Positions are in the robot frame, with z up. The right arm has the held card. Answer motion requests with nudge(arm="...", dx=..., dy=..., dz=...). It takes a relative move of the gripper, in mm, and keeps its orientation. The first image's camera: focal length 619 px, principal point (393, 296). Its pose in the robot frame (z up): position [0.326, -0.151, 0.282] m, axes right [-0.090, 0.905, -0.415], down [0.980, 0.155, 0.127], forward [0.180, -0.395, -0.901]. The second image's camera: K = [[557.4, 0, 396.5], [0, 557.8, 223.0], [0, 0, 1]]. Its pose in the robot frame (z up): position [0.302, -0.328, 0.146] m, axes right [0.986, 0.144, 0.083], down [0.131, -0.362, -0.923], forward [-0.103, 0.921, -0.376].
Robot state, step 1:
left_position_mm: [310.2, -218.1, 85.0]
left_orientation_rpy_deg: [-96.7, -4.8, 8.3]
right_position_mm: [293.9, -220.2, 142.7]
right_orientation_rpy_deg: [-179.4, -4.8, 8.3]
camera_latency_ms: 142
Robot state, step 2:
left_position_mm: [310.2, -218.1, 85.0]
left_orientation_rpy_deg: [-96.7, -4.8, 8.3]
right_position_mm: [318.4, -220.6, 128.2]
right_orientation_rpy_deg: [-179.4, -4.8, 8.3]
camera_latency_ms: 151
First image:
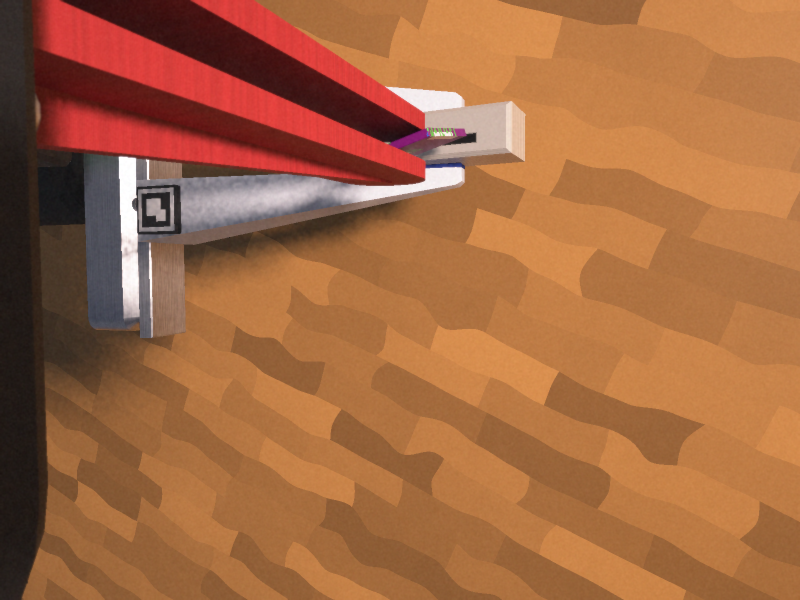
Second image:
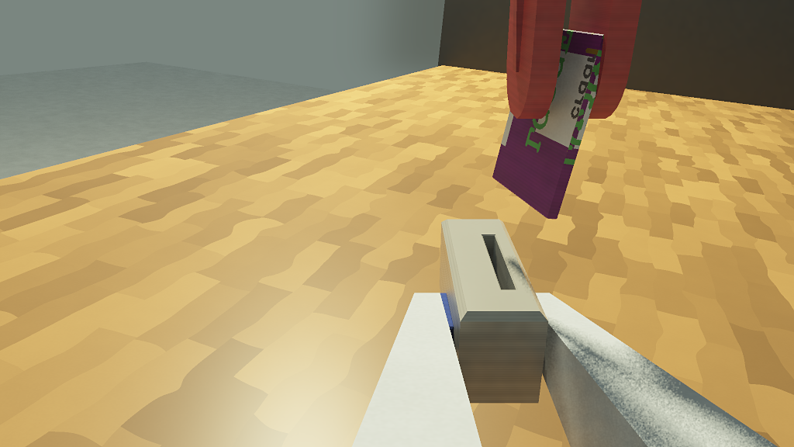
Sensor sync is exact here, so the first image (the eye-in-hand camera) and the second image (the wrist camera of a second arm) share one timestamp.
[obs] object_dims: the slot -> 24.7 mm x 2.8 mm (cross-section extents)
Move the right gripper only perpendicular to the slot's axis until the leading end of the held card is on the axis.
nudge(arm="right", dx=-3.8, dy=-2.6, dz=-0.4)

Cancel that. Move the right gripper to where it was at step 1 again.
nudge(arm="right", dx=-24.5, dy=0.4, dz=14.5)
